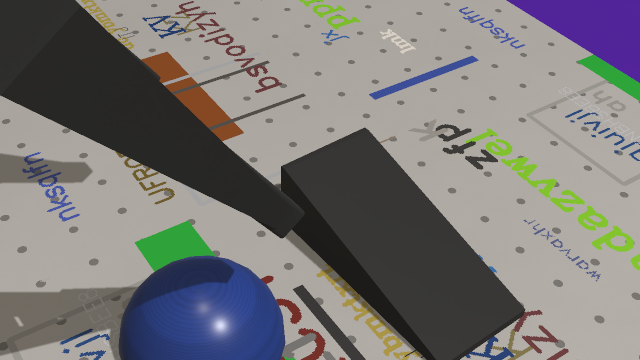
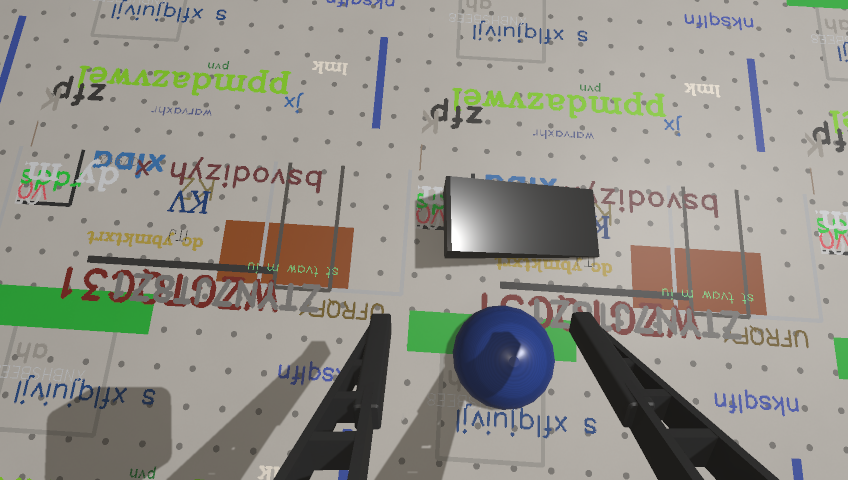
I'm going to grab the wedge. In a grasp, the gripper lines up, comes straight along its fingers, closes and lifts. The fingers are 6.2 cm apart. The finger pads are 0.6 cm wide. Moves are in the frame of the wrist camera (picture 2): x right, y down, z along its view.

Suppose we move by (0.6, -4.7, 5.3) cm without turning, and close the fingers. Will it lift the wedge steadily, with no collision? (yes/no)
no
